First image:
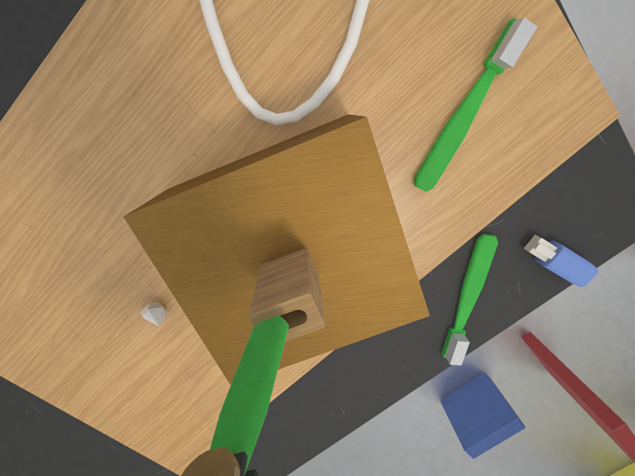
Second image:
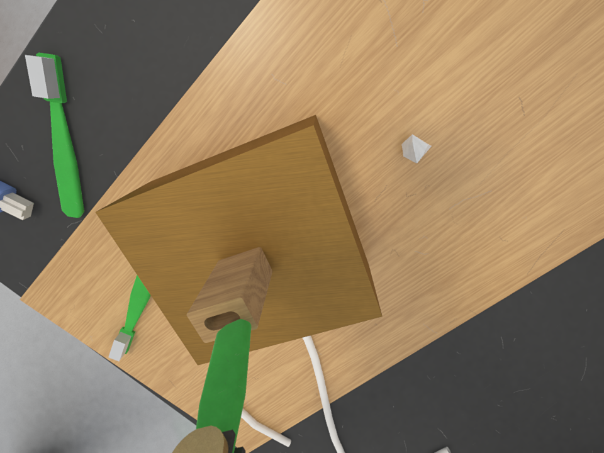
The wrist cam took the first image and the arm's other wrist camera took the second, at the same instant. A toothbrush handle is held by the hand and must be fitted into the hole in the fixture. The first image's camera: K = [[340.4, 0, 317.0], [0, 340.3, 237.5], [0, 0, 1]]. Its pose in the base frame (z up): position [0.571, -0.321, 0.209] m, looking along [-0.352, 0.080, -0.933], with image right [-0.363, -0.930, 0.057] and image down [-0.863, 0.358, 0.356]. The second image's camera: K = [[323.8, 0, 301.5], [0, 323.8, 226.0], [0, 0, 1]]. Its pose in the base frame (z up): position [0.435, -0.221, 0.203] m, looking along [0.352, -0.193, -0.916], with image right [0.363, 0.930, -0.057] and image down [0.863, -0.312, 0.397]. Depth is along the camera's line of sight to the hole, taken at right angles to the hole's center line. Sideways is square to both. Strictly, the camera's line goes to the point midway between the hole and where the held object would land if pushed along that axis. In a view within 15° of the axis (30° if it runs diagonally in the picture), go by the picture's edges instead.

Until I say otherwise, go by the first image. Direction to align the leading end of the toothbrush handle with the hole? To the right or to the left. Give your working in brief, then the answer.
Leading end at (272, 321), hole at (287, 321)
Gap along the axis ≈ 1.0 mm
Pushed straight in, it lands at (272, 319)
Its miss has a component of 14.6 px to the left
Scale that way ≈ 2.67 px/mm
Offset = 14.6 / 2.67 = 5.5 mm
Answer: Right
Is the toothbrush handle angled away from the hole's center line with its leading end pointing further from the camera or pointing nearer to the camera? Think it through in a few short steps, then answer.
Leading end at (272, 321)
30 mm back along its center line: (250, 389)
If it were straight, that would be at (265, 381)
The difference has a component of 10.0 px further from the camera
At about 2.66 px/mm, that's 10.0 / 2.66 = 3.8 mm
Its rear end leans asin(3.8 / 30) = 7° that way, so its leading end points nearer to the camera
Answer: Nearer
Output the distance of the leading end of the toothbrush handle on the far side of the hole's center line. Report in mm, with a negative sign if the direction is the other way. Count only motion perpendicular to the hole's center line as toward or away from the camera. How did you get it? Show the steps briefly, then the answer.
The first image: leading end at (272, 321), hole at (287, 321)
The second image: leading end at (234, 325), hole at (222, 321)
Let g be the gap along the axis, d the offset away from the first image's camera, and s the offset to the right in the first image
s ≈ -5.5 mm
In the first image it looks 0.1 mm out along the axis: 0.57 g + 0.82 d + 0.03 s = 0.1
In the second image it looks -0.3 mm out along the axis: 0.68 g - 0.7 d + 0.22 s = -0.3
Solving: g = 1.0 mm, d = -0.4 mm
Answer: -0.4
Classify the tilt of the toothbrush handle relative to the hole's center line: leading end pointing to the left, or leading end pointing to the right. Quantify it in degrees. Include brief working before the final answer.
Leading end at (272, 321)
30 mm back along its center line: (250, 389)
If it were straight, that would be at (265, 381)
The difference has a component of 14.8 px to the left
At about 3.44 px/mm, that's 14.8 / 3.44 = 4.3 mm
Its rear end leans asin(4.3 / 30) = 8° that way, so its leading end points to the right
Answer: Right, 8°
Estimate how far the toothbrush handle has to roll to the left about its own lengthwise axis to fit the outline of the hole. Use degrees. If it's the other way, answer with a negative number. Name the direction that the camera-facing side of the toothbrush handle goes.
-2
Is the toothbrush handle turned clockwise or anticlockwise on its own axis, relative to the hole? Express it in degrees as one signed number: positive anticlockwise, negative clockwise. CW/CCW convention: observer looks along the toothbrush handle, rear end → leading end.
+2
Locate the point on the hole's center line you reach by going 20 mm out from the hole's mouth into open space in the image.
(285, 357)
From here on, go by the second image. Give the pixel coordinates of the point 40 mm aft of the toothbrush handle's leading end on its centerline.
(221, 406)
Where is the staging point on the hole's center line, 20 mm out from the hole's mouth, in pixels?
(205, 359)
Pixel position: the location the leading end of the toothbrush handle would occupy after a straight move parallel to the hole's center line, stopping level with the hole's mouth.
(235, 323)
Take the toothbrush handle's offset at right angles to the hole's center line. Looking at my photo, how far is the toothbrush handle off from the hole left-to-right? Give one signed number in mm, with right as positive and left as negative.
+5.4 mm
